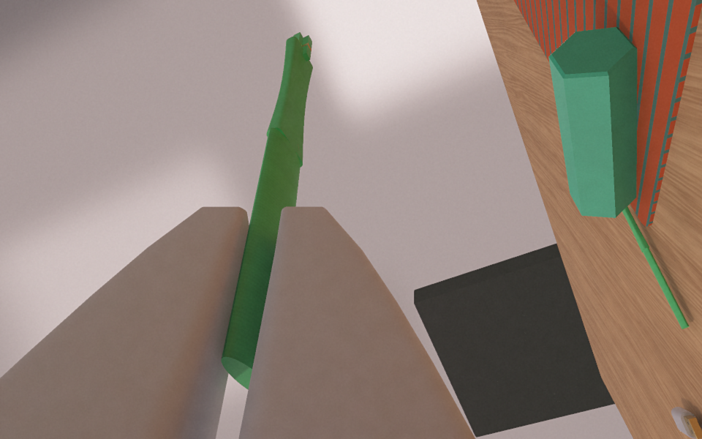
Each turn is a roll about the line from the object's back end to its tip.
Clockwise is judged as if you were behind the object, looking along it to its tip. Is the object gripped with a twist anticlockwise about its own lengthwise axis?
yes
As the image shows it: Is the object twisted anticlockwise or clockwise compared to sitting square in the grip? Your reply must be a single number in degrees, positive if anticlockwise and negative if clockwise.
25
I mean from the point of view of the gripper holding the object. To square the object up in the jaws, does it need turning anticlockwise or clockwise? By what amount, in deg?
clockwise, 25 deg
